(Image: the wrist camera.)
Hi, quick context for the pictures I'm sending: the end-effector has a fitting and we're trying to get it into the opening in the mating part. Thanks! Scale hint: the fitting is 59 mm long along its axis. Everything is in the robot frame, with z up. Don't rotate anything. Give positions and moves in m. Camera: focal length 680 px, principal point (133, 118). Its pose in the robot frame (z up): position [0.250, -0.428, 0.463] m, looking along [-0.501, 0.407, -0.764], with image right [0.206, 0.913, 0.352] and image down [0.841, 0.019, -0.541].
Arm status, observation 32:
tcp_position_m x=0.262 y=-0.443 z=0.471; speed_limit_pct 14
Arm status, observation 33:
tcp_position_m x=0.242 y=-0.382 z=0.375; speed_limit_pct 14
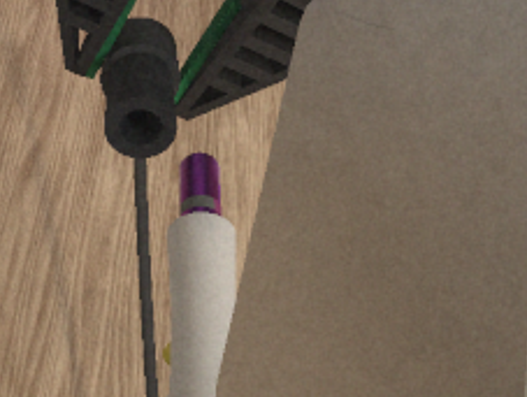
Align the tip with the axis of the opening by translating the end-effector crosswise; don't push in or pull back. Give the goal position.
x=0.236 y=-0.394 z=0.378
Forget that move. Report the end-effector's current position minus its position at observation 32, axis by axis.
x=-0.020 y=0.061 z=-0.096
